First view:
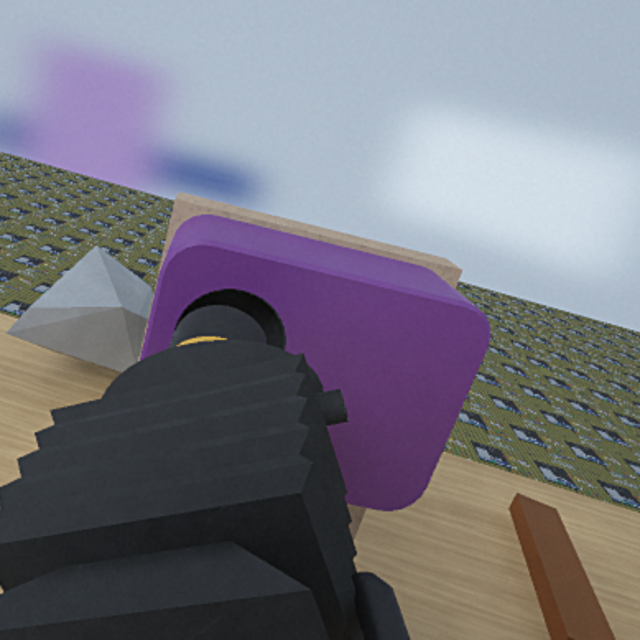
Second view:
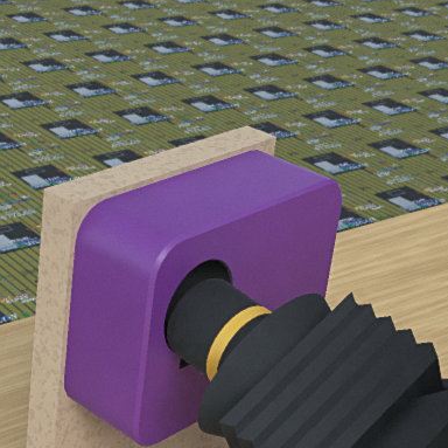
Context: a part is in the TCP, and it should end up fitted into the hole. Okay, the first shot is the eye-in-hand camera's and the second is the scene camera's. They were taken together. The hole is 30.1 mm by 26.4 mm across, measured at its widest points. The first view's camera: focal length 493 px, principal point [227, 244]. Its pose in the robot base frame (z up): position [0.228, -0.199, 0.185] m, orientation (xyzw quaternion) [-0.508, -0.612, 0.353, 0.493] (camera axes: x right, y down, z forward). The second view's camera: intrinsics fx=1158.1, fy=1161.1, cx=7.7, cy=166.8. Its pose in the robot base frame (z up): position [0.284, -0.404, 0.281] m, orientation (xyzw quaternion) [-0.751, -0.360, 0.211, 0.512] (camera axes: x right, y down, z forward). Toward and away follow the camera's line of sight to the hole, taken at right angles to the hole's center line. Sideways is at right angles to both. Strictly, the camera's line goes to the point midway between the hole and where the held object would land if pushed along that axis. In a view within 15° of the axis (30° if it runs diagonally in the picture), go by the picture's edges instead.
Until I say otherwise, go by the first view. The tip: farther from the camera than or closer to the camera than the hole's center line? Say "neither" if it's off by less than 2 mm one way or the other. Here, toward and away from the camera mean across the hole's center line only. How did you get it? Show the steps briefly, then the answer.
The first view: tip at [220, 346], hole at [229, 341]
The second view: tip at [197, 315], hole at [199, 307]
Let g be the gap along the axis, d the offset away from the first view's camera, and s the offset to the right in the first view
s ≈ -2.2 mm
In the first view it looks 1.1 mm out along the axis: 0.46 g + 0.89 d + 0.02 s = 1.1
In the second view it looks 0.7 mm out along the axis: 0.85 g + 0.39 d + 0.35 s = 0.7
Solving: g = 1.5 mm, d = 0.5 mm
Answer: neither

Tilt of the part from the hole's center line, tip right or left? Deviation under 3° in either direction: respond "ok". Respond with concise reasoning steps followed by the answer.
Tip at [220, 346]
50 mm back along its center line: [181, 528]
If it were straight, that would be at [216, 512]
The difference has a component of 35.1 px left
At about 6.94 px/mm, that's 35.1 / 6.94 = 5.1 mm
Its back end leans asin(5.1 / 50) = 6° that way, so its tip points right
Answer: Right

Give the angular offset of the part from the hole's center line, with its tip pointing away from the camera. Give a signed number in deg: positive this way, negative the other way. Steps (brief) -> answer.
If it were straight, the part would be seen about 28° from end-on
It's seen about 32° from end-on
Its back end leans 32 - 28 = 4° farther from the camera, so its tip points closer to the camera
Answer: -4

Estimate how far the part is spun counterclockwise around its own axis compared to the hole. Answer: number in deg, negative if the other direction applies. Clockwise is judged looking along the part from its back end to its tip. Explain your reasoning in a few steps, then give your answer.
Across its tip, its midline runs from [178, 356] to [263, 336]
Matched to the hole, that would run from [176, 334] to [264, 358]
So it's rolled about 32° counterclockwise
Answer: 32

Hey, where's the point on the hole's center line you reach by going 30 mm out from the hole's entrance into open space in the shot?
[230, 417]

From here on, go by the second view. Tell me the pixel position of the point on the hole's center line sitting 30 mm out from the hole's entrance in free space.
[292, 356]

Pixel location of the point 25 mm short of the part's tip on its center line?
[267, 366]

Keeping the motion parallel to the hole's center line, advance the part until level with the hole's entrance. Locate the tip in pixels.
[193, 312]

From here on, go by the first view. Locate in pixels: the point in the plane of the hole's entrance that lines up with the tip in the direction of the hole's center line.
[220, 343]
